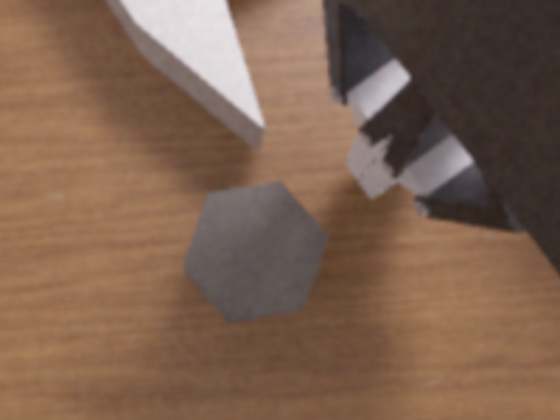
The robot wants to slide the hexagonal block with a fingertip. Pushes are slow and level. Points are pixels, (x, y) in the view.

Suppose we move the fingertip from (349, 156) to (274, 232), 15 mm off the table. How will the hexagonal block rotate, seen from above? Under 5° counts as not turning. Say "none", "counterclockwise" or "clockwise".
none
